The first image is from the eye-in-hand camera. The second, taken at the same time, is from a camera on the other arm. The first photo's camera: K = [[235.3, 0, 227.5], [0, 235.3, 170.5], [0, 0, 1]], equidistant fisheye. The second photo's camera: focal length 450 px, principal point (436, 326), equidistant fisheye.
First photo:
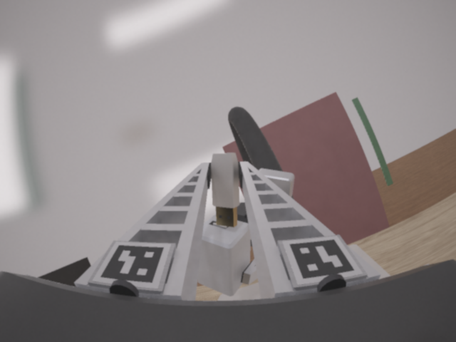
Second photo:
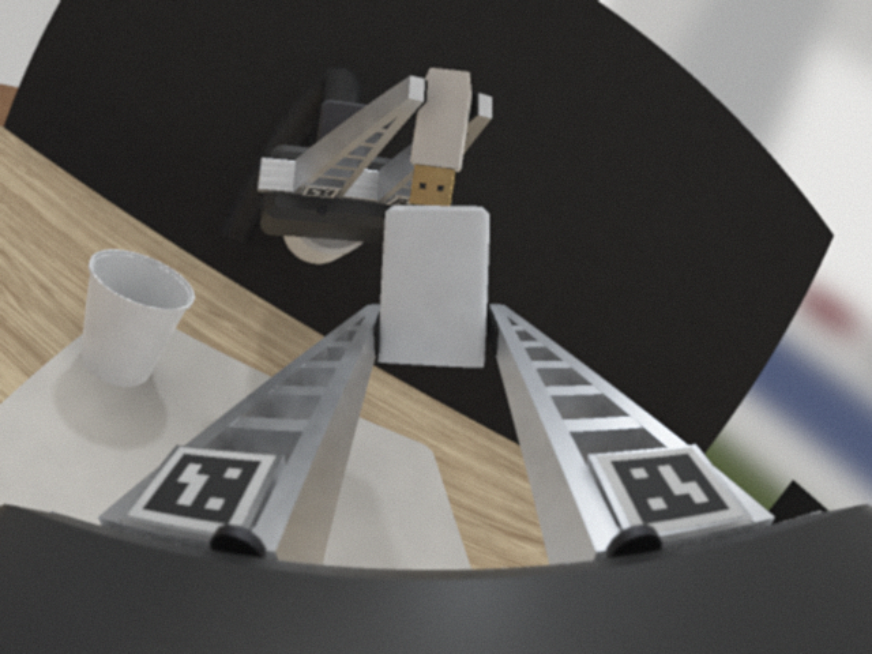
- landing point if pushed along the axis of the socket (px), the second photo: (429, 216)
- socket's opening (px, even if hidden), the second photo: (451, 214)
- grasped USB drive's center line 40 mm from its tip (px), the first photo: (224, 157)
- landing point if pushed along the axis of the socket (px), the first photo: (226, 229)
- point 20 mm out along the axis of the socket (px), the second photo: (453, 151)
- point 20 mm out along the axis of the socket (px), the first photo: (217, 195)
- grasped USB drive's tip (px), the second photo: (429, 206)
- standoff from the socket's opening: 0.0030 m

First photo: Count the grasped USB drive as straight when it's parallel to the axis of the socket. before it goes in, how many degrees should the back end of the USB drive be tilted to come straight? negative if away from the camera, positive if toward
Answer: +14°

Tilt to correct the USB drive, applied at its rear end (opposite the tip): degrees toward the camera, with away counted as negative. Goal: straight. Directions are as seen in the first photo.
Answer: 14°

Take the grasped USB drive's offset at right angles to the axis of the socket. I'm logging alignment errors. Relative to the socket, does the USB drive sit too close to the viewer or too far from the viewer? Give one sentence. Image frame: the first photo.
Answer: It sits too close to the viewer.

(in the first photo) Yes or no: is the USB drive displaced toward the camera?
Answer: Yes
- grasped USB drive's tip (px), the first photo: (226, 225)

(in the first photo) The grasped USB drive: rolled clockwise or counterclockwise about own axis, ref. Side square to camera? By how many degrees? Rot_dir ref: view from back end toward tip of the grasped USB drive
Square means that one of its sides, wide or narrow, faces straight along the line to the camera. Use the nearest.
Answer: clockwise, 29°
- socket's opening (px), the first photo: (219, 224)

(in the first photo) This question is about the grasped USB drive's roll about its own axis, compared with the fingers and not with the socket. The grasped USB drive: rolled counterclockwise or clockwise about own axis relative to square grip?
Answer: clockwise
